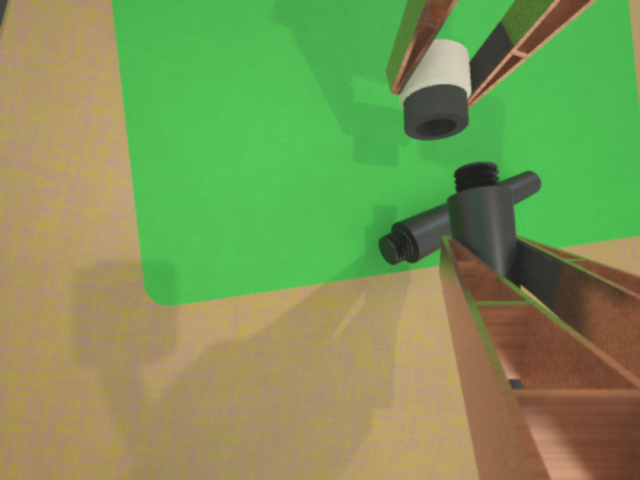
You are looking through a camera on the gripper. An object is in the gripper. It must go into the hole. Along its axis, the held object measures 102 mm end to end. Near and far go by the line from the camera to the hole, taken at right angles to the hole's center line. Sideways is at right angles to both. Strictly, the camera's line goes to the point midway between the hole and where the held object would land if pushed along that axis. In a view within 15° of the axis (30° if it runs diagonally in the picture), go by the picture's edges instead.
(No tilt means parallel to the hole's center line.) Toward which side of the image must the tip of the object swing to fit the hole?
Right
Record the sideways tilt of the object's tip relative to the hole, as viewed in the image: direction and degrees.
Left, 2°
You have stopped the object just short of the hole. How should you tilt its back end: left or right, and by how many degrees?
Left, 2°
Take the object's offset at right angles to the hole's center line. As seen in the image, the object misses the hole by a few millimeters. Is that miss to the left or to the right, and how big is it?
To the right, 13.4 mm
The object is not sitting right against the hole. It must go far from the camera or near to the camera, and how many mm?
Far from the camera, by 5.9 mm.
